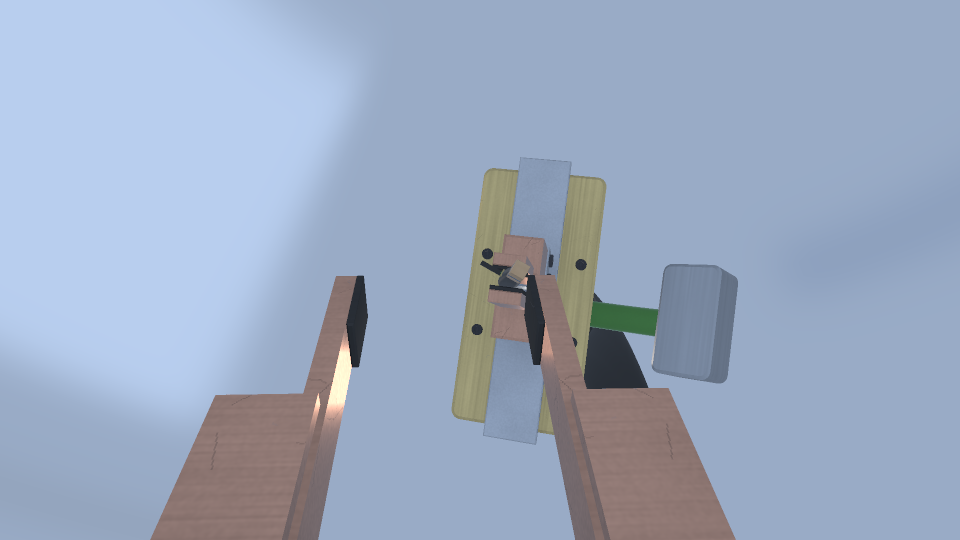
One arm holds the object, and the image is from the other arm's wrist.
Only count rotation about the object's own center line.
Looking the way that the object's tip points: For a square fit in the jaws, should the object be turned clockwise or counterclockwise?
clockwise
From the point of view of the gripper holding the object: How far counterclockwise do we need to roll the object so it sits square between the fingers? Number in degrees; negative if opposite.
-22
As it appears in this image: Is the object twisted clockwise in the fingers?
yes
